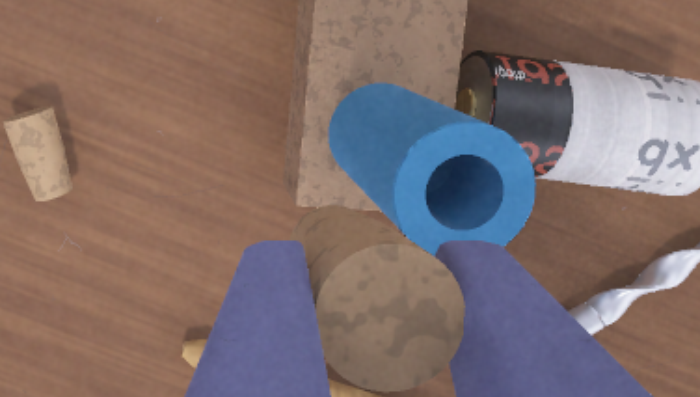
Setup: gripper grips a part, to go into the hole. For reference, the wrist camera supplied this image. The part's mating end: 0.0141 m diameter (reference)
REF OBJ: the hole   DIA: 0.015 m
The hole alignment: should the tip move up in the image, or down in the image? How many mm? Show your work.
Tip at [331, 247], hole at [464, 192]
Gap along the axis ≈ 42.0 mm
Pushed straight in, it lands at [284, 170]
Its miss has a component of 22.6 px up in the image
Scale that way ≈ 5.11 px/mm
Offset = 22.6 / 5.11 = 4.4 mm
Answer: Down, 4.4 mm
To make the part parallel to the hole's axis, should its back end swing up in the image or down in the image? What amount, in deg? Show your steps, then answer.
Tip at [331, 247]
20 mm back along its center line: [374, 300]
If it were straight, that would be at [372, 313]
The difference has a component of 13.3 px up in the image
At about 8.98 px/mm, that's 13.3 / 8.98 = 1.5 mm
Its back end leans asin(1.5 / 20) = 4° that way, so its tip points down in the image
Answer: Down, 4 degrees
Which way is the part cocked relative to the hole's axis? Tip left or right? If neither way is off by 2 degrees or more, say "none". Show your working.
Tip at [331, 247]
20 mm back along its center line: [374, 300]
If it were straight, that would be at [372, 313]
The difference has a component of 2.0 px right
At about 9.47 px/mm, that's 2.0 / 9.47 = 0.2 mm
Its back end leans asin(0.2 / 20) = 1° that way, so its tip points left
Answer: none
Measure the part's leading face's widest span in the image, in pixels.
86 px
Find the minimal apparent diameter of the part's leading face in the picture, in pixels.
83 px
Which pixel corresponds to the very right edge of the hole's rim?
[503, 192]
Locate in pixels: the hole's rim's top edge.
[466, 154]
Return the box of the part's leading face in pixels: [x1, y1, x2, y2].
[288, 205, 374, 289]
